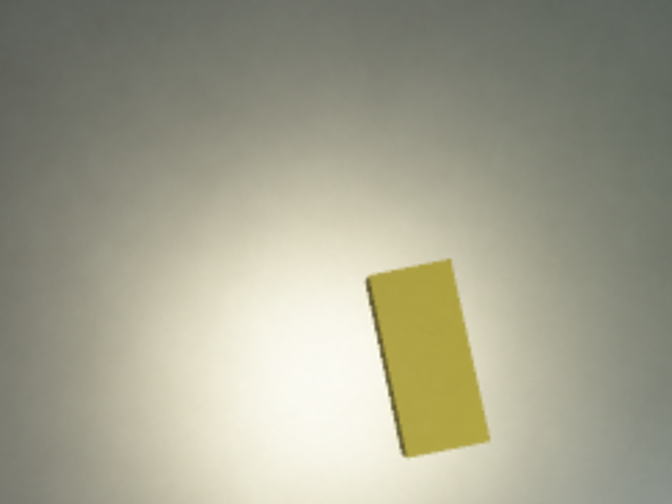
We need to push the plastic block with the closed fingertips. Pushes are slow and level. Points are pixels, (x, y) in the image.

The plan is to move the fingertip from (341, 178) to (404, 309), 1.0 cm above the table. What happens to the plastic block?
It slides along with almost no turn.
